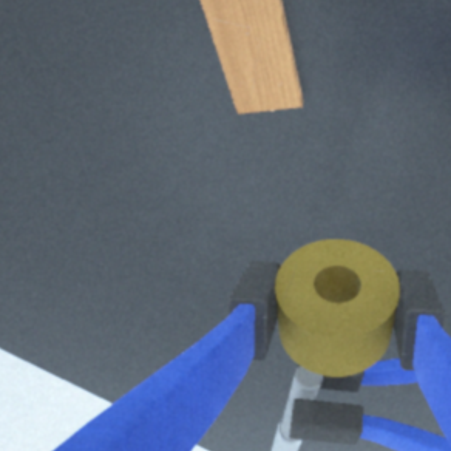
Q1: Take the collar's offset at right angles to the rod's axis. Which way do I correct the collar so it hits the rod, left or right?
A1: left
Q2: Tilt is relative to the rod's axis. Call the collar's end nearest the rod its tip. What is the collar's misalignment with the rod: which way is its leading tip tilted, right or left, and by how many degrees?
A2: Right, 9.4 degrees
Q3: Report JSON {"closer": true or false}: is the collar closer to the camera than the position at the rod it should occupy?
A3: {"closer": false}
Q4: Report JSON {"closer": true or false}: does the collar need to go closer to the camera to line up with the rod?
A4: {"closer": true}
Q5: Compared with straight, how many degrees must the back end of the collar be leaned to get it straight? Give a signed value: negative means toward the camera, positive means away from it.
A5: -4.3°
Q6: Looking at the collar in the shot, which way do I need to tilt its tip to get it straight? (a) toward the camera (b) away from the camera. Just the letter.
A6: b
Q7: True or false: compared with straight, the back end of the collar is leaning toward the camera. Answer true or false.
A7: false
